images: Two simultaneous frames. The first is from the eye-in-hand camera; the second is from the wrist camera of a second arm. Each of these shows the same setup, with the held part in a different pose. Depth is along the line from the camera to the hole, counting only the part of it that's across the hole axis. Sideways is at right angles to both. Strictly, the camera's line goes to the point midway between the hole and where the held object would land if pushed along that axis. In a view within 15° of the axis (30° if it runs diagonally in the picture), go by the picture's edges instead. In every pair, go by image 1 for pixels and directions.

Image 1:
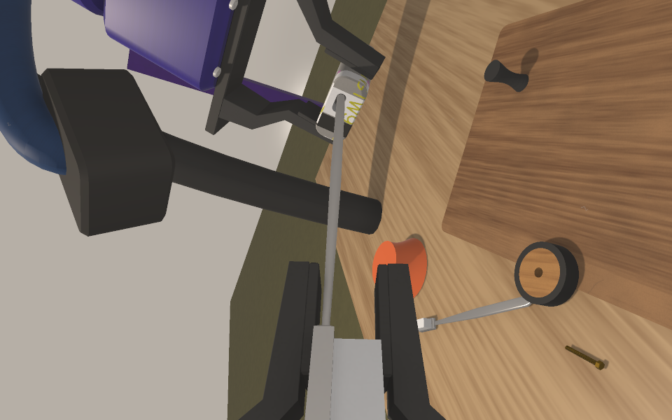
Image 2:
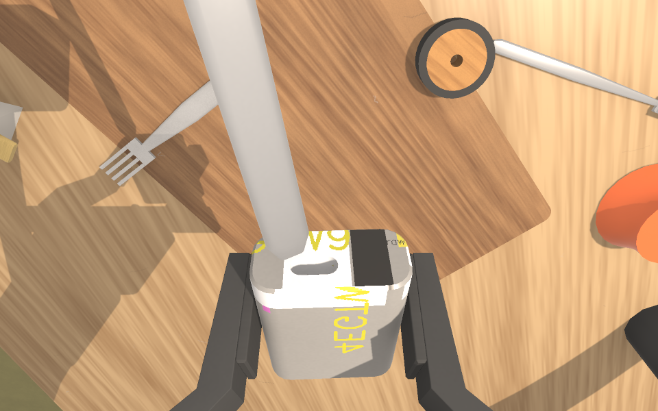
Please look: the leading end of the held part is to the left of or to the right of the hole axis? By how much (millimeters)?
Right, 0.4 mm
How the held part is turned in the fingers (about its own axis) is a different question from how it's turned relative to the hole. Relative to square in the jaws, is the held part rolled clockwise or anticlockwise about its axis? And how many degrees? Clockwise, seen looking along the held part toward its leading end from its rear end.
0°
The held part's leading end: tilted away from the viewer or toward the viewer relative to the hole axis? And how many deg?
Away, 7°
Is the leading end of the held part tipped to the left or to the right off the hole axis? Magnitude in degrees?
Left, 6°
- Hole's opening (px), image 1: [339, 103]

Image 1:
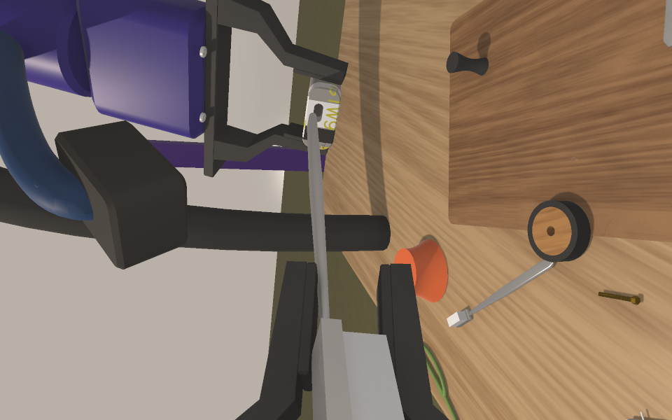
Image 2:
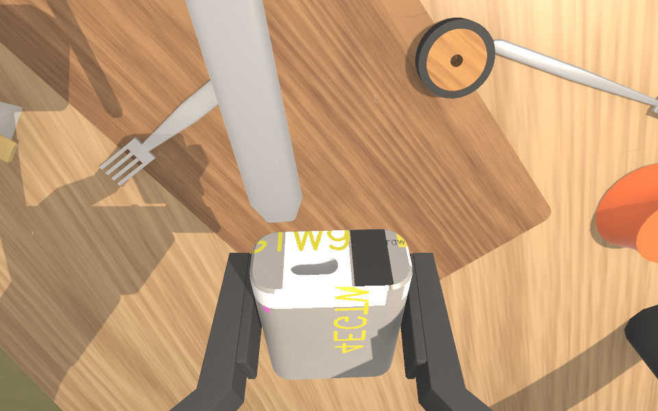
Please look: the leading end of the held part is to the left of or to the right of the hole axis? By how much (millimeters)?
Left, 2.6 mm
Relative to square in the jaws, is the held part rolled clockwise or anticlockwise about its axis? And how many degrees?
Clockwise, 12°
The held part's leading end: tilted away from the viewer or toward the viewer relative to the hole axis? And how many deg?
Away, 6°
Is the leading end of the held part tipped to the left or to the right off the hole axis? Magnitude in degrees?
Left, 4°
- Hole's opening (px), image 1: [317, 113]

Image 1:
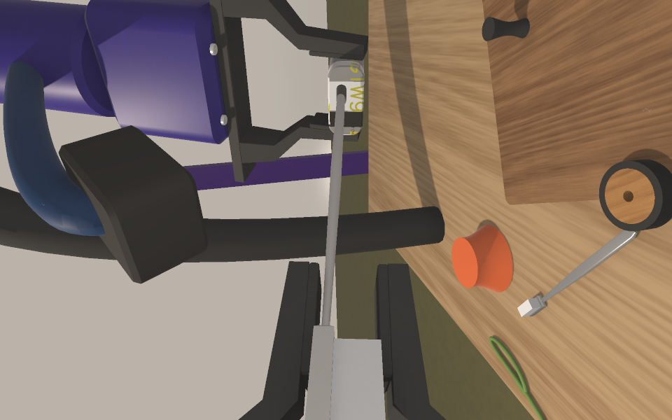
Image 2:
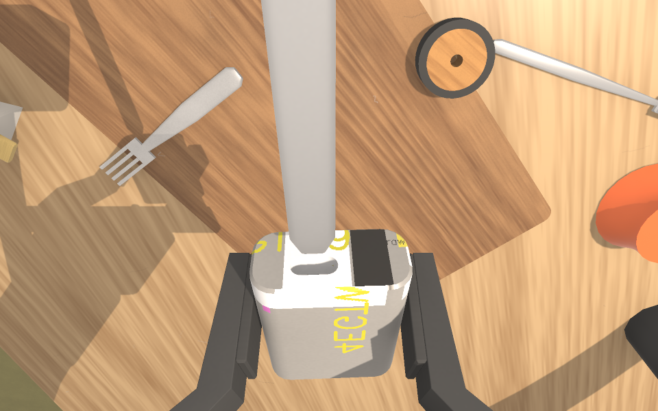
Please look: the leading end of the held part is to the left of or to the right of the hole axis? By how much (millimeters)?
0.0 mm
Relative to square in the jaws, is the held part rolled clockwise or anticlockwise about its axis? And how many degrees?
0°
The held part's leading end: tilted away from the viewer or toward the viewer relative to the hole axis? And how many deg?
0°
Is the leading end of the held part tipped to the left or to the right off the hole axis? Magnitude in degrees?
0°
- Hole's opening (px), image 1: [341, 95]

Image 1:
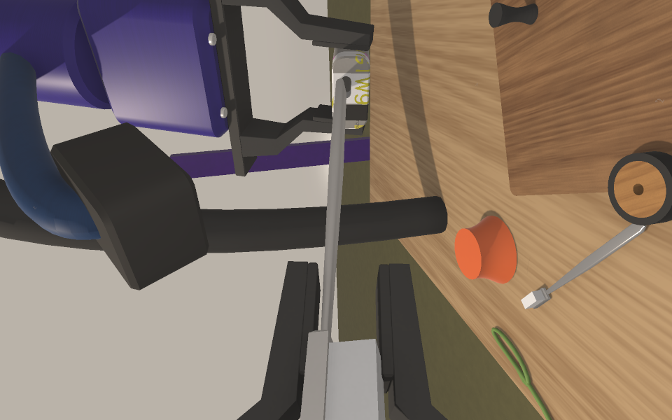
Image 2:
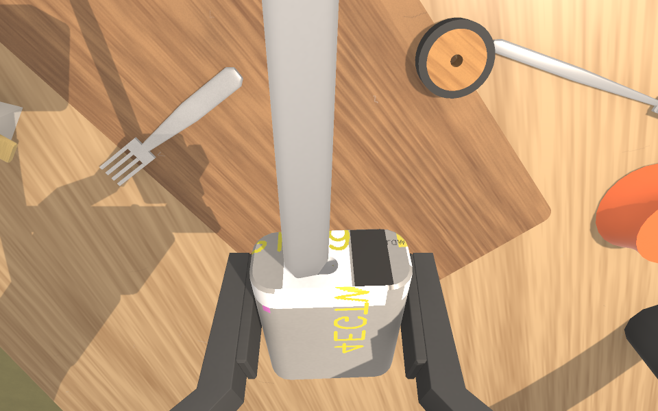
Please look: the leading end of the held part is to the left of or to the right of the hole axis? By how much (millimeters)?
Left, 1.9 mm
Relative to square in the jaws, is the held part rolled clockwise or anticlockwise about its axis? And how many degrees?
Anticlockwise, 12°
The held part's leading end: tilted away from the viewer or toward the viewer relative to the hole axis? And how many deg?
Toward, 2°
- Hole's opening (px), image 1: [345, 87]

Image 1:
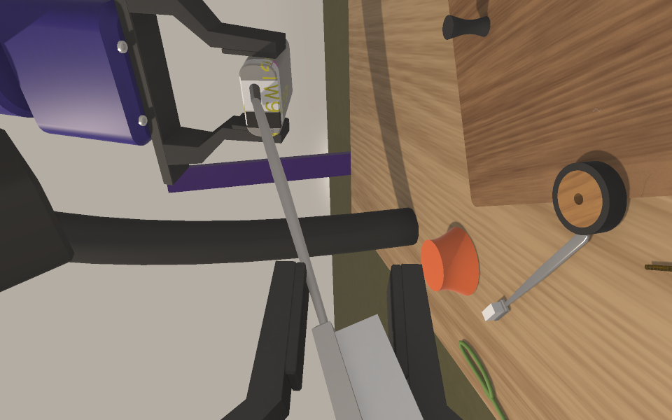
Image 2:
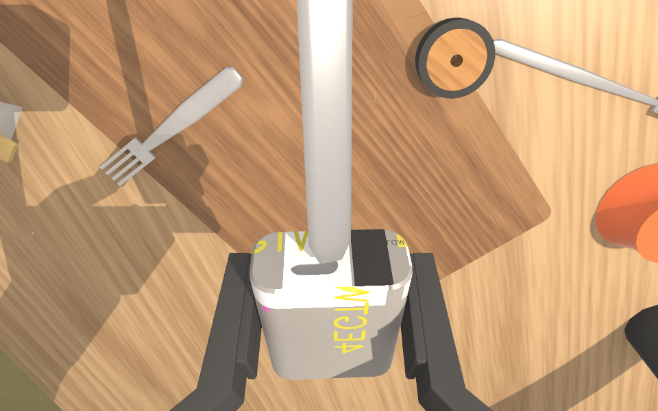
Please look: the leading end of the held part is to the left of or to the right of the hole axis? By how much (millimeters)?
Right, 2.1 mm
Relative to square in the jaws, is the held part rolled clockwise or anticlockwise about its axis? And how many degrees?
Anticlockwise, 17°
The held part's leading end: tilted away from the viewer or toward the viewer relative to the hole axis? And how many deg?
Away, 9°
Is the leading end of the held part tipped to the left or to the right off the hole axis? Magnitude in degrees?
Left, 15°
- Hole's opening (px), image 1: [255, 94]

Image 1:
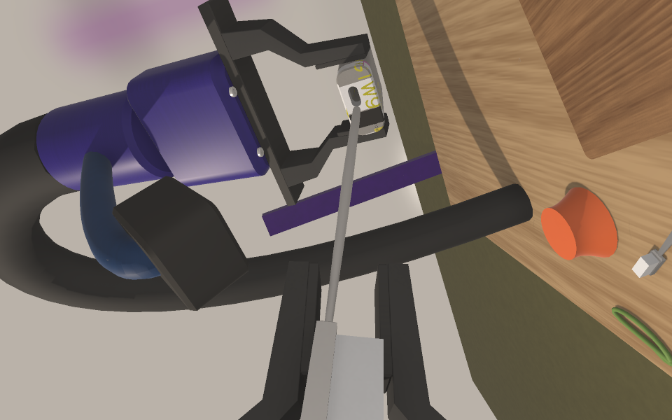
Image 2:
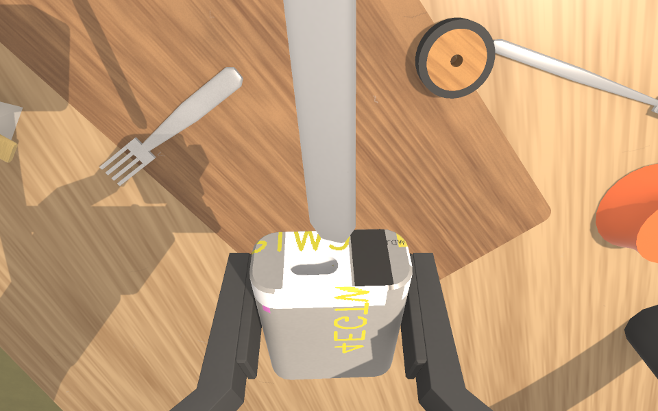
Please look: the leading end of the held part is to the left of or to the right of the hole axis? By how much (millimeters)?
Right, 1.4 mm
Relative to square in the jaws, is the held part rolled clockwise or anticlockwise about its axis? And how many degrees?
Clockwise, 2°
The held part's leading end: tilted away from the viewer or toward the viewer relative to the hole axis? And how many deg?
Away, 2°
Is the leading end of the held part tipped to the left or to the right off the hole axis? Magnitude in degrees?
Right, 2°
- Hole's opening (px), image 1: [354, 96]
